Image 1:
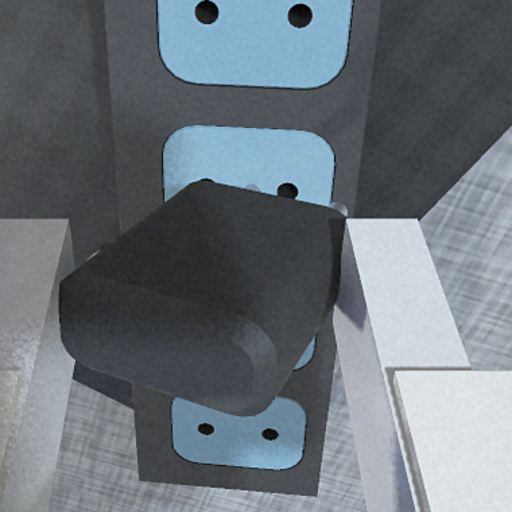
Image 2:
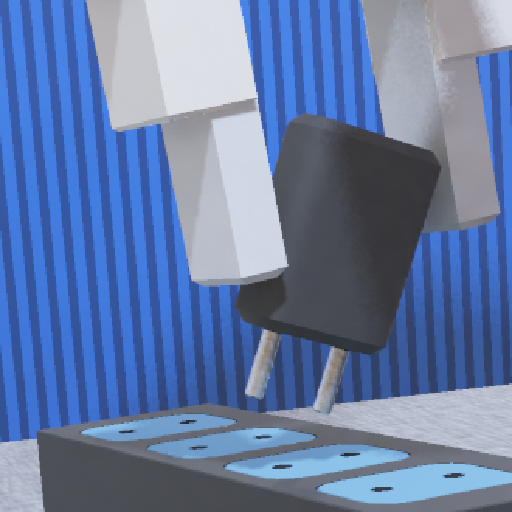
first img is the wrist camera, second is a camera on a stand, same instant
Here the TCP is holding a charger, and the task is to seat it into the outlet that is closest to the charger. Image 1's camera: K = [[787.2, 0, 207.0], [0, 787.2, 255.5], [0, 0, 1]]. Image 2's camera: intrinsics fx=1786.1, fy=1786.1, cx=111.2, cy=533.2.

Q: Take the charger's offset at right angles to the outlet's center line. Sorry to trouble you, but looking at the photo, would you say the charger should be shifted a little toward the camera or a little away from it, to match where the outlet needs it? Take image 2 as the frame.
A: away
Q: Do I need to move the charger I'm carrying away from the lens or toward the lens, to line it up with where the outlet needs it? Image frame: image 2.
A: I need to move it away from the lens.
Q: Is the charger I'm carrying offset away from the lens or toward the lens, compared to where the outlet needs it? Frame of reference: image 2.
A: It's offset toward the lens.
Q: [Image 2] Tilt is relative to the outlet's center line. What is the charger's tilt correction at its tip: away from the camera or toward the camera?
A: The tip needs 3° away from the camera.
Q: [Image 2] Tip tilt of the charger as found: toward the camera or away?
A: As found, the tip is tilted 3° toward the camera.
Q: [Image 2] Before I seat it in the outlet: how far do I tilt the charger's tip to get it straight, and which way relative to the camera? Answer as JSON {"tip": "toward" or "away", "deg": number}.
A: {"tip": "away", "deg": 3}
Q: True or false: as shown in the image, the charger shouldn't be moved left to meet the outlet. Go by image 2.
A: True
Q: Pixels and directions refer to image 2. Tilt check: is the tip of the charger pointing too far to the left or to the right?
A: left
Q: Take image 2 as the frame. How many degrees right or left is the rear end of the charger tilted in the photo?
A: 20° right.
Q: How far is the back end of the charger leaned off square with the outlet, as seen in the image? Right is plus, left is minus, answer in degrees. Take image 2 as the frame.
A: 20°
